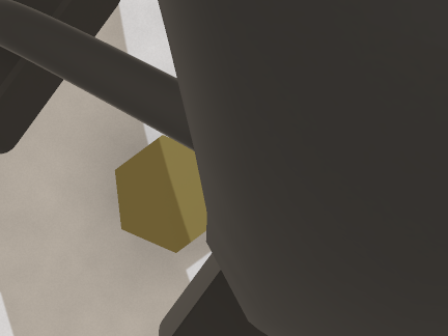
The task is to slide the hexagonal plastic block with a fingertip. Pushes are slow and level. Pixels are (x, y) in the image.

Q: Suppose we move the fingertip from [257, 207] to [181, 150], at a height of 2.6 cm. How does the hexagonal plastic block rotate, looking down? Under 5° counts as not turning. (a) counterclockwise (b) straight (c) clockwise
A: a

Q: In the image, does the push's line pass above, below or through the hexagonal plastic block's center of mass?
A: Above it

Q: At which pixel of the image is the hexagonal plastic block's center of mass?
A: [169, 194]
